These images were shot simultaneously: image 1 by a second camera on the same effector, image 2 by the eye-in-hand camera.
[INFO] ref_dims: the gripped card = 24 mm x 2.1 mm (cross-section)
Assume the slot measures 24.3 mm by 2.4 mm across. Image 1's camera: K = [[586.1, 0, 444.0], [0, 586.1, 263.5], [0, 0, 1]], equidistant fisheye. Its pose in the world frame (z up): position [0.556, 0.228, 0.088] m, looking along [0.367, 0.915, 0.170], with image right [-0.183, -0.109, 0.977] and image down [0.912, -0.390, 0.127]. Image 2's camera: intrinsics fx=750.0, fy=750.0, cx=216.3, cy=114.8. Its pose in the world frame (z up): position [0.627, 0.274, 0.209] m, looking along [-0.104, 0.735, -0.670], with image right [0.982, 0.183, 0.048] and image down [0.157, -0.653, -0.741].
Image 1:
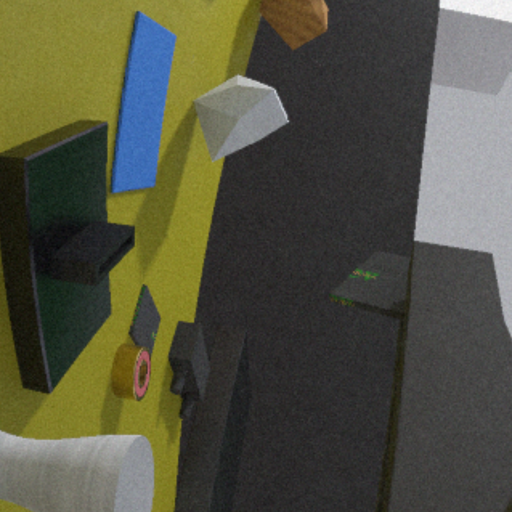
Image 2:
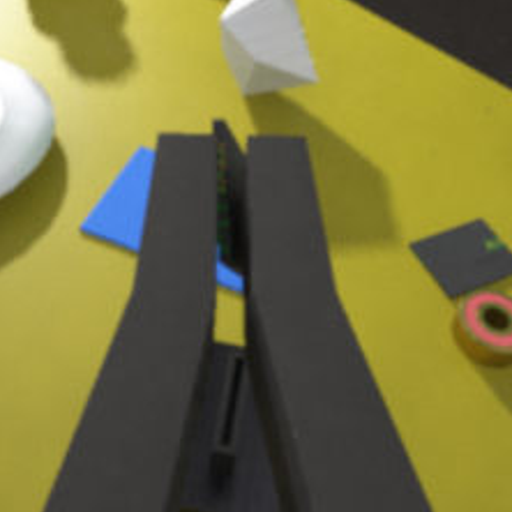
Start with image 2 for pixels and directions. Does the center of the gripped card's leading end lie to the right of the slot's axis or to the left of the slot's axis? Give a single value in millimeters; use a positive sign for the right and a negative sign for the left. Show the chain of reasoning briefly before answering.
Leading end at (249, 221), slot at (233, 399)
Gap along the axis ≈ 66.6 mm
Pushed straight in, it lands at (229, 384)
Its miss has a component of 5.2 px to the left
Scale that way ≈ 3.83 px/mm
Offset = 5.2 / 3.83 = 1.4 mm
=> -1.4

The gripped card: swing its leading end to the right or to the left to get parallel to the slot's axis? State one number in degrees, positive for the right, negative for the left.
-9

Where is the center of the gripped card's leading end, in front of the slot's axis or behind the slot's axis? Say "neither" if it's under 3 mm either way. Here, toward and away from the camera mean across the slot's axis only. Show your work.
Image 2: leading end at (249, 221), slot at (233, 399)
Image 1: leading end at (354, 274), slot at (116, 253)
Let g be the gap along the axis, d the offset away from image 2's camera, and s the offset to the right in image 2
s ≈ -1.4 mm
In image 2 it looks 34.1 mm out along the axis: 0.46 g + 0.89 d + 0.01 s = 34.1
In image 1 it looks 62.7 mm out along the axis: 0.93 g + 0.33 d + 0.18 s = 62.7
Solving: g = 66.2 mm, d = 4.1 mm
=> Behind

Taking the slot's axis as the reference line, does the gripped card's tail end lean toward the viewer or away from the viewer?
Toward

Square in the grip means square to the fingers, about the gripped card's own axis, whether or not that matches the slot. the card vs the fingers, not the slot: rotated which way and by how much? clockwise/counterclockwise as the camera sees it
counterclockwise, 3°

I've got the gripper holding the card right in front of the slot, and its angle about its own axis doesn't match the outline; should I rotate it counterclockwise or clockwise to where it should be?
Rotate it 11° clockwise.

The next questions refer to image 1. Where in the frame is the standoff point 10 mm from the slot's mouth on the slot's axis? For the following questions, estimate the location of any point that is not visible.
(149, 258)

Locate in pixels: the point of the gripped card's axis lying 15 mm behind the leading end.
(402, 285)

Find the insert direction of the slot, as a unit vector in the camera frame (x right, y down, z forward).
[-0.98, -0.13, -0.17]

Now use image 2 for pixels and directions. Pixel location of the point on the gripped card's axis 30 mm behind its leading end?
(223, 190)

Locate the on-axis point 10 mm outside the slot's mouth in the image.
(235, 380)

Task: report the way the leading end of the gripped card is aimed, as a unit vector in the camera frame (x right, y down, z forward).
[0.18, 0.31, 0.93]

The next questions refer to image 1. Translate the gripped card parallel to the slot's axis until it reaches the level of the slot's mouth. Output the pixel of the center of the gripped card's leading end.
(121, 243)
